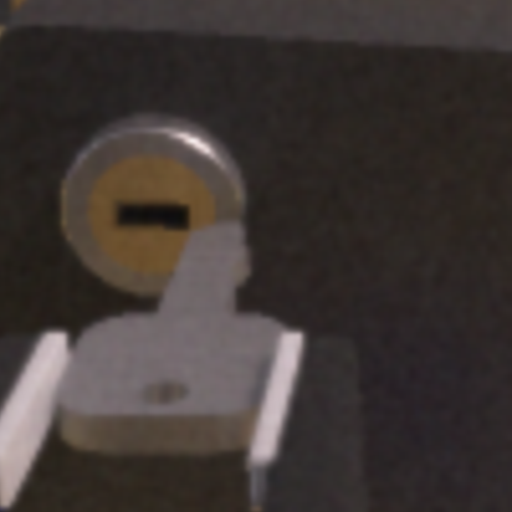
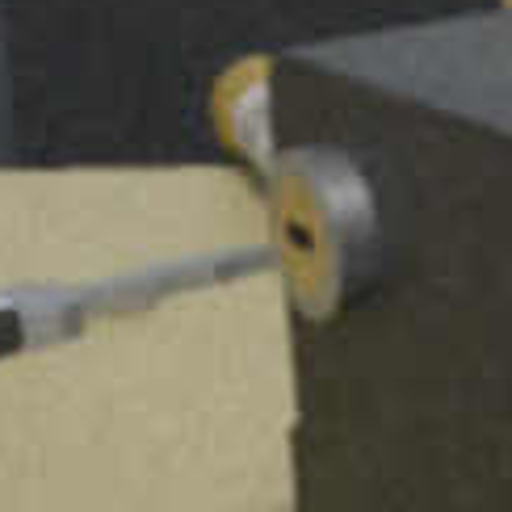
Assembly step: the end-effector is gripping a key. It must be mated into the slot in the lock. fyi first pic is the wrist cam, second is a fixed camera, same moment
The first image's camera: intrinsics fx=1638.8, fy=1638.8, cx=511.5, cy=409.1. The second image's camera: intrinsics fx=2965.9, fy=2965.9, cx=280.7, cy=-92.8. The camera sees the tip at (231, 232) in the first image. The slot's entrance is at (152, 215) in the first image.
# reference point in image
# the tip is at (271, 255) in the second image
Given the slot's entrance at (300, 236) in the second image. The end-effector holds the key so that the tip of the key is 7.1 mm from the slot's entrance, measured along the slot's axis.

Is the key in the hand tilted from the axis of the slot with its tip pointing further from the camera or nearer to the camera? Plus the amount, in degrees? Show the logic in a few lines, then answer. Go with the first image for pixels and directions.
Tip at (231, 232)
30 mm back along its center line: (179, 374)
If it were straight, that would be at (213, 355)
The difference has a component of 26.2 px further from the camera
At about 10.73 px/mm, that's 26.2 / 10.73 = 2.4 mm
Its rear end leans asin(2.4 / 30) = 5° that way, so its tip points nearer to the camera
Answer: 5 degrees nearer
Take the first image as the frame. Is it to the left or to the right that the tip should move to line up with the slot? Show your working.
Tip at (231, 232), slot at (152, 215)
Gap along the axis ≈ 7.1 mm
Pushed straight in, it lands at (235, 209)
Its miss has a component of 80.0 px to the right
Scale that way ≈ 9.81 px/mm
Offset = 80.0 / 9.81 = 8.2 mm
Answer: Left
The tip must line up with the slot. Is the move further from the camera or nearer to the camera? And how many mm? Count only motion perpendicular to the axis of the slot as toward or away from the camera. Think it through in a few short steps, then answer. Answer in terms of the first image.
The first image: tip at (231, 232), slot at (152, 215)
The second image: tip at (271, 255), slot at (300, 236)
Let g be the gap along the axis, d the offset away from the first image's camera, and s the offset to the right in the first image
s ≈ 8.2 mm
In the first image it looks -0.6 mm out along the axis: 0.35 g + 0.94 d - 0.06 s = -0.6
In the second image it looks 3.4 mm out along the axis: 0.93 g + 0.18 d - 0.33 s = 3.4
Solving: g = 7.1 mm, d = -2.8 mm
Answer: 2.8 mm further
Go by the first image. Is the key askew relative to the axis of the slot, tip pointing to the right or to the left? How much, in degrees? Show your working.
Tip at (231, 232)
30 mm back along its center line: (179, 374)
If it were straight, that would be at (213, 355)
The difference has a component of 29.7 px to the left
At about 12.05 px/mm, that's 29.7 / 12.05 = 2.5 mm
Its rear end leans asin(2.5 / 30) = 5° that way, so its tip points to the right
Answer: 5 degrees right
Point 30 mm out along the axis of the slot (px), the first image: (120, 330)
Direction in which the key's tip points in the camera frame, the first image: [0.00, -0.49, 0.87]
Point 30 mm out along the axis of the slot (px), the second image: (41, 289)
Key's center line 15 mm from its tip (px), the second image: (136, 289)
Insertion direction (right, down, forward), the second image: [0.91, -0.14, 0.39]
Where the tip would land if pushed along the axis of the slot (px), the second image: (332, 243)
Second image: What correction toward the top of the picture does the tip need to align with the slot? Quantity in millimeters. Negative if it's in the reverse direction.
1.4
